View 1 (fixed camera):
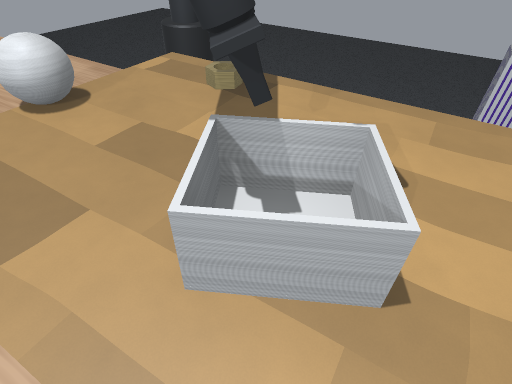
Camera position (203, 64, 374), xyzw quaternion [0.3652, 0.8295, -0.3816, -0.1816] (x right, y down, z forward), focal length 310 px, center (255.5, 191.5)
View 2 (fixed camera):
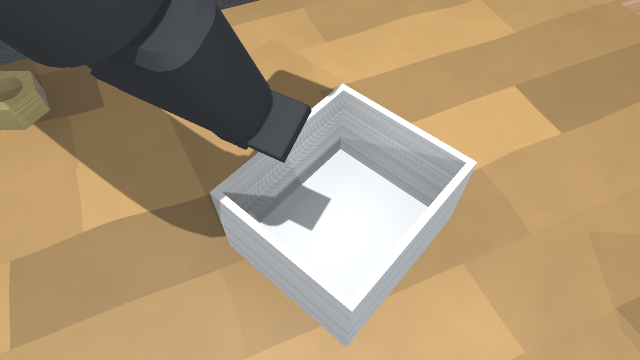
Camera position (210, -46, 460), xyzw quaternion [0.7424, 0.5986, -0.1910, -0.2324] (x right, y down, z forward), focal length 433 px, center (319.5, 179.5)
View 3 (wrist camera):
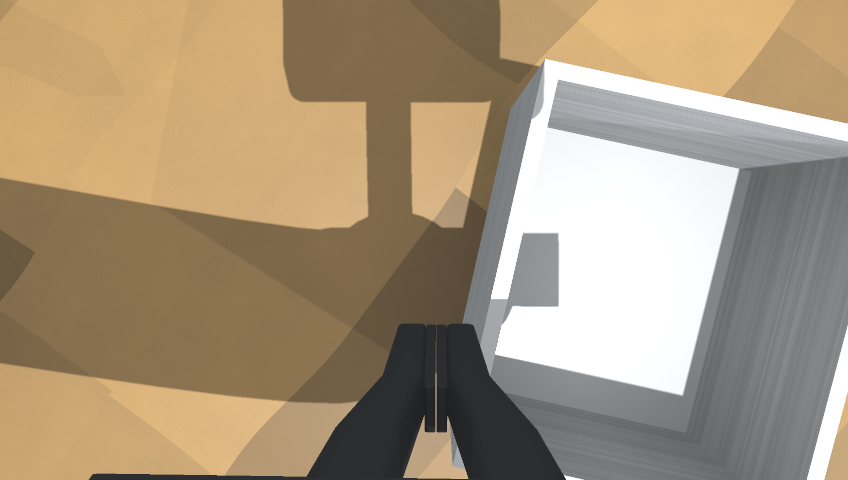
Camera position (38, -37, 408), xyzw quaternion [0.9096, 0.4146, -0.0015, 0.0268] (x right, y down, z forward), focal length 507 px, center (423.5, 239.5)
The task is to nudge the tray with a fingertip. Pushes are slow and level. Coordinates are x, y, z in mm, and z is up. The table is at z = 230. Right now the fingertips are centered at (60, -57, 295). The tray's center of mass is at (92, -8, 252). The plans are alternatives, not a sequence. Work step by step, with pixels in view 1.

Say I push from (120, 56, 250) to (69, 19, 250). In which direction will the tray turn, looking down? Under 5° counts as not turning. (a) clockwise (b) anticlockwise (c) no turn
Center of mass: (286, 208)
Path: (366, 315) to (346, 213)
Looking along the push, its line passes 35 mm right of the center of mass.
Pushing on the right turns it counterclockwise.
Answer: b

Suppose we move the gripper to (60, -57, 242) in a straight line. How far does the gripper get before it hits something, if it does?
Path of the gripper's tip: (261, 97) to (259, 166)
Height above the table: 65 mm to 12 mm
After 12 mm, a finger hits the tray at (251, 116).
Answer: About 12 mm
